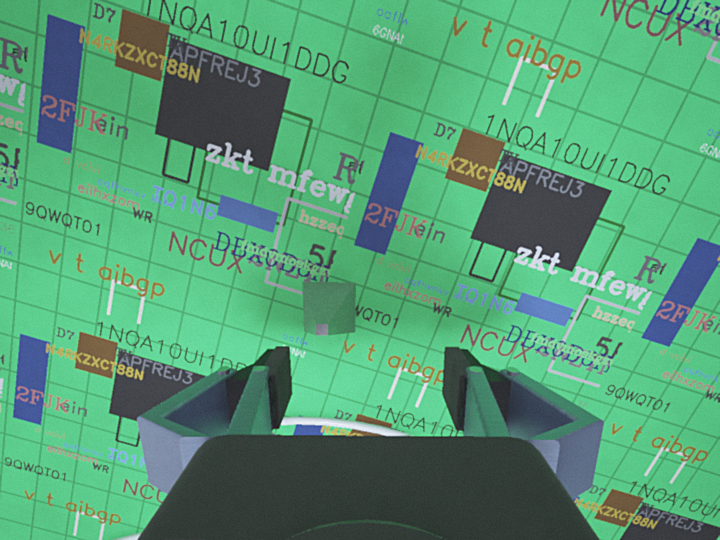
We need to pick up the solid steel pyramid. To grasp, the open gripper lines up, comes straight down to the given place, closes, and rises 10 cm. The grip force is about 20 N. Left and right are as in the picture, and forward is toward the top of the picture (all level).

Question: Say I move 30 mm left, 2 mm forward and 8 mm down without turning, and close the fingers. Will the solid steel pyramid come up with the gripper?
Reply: No
